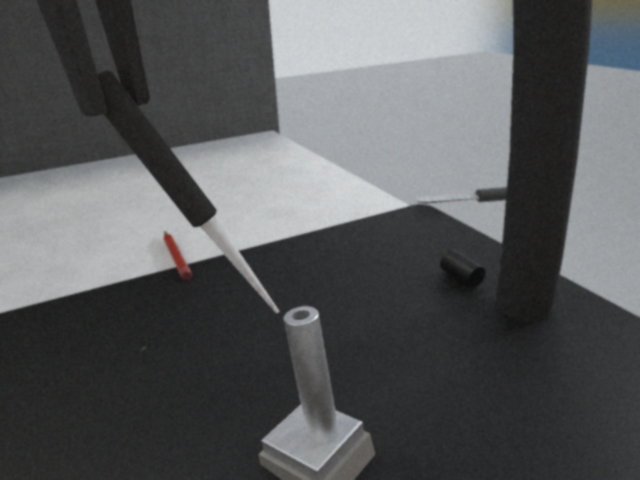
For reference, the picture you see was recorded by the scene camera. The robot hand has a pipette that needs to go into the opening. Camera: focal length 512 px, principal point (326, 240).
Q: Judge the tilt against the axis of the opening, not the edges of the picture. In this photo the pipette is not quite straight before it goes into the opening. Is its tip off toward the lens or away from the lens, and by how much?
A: Toward the lens, 5°
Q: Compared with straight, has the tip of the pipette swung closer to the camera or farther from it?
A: closer
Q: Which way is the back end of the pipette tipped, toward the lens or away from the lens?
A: Away from the lens
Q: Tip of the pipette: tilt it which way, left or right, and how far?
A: 24° to the left
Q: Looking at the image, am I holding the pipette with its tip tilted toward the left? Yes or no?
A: No
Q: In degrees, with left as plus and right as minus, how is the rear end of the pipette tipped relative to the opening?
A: +24°
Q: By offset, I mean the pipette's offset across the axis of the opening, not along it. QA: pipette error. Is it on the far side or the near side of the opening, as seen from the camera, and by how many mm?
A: Far side, 6.5 mm
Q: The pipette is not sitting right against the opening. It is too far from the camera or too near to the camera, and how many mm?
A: Too far from the camera, by 6.5 mm.
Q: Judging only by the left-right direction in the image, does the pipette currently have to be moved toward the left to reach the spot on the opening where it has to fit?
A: No
